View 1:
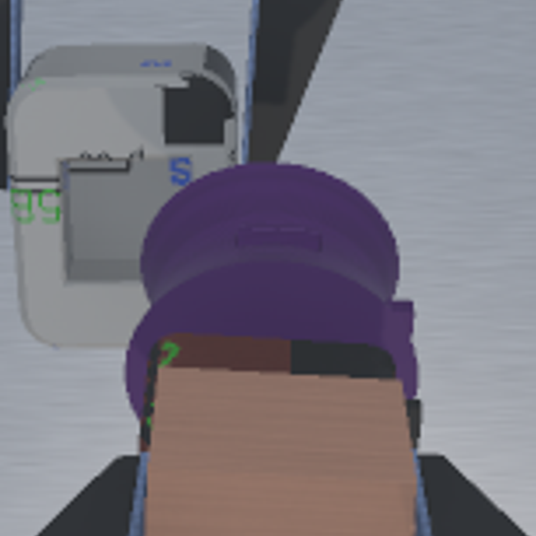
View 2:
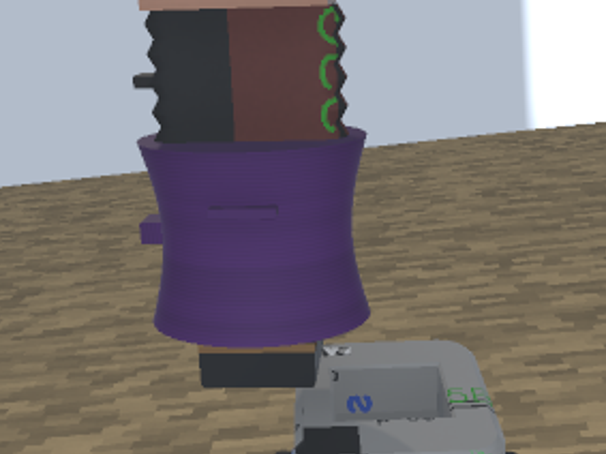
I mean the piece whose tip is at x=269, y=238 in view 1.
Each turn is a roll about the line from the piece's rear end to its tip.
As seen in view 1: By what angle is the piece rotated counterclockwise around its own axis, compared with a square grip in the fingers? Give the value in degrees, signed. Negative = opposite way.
-5
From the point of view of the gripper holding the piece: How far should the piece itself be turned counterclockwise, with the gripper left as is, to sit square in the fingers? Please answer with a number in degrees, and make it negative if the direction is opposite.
5
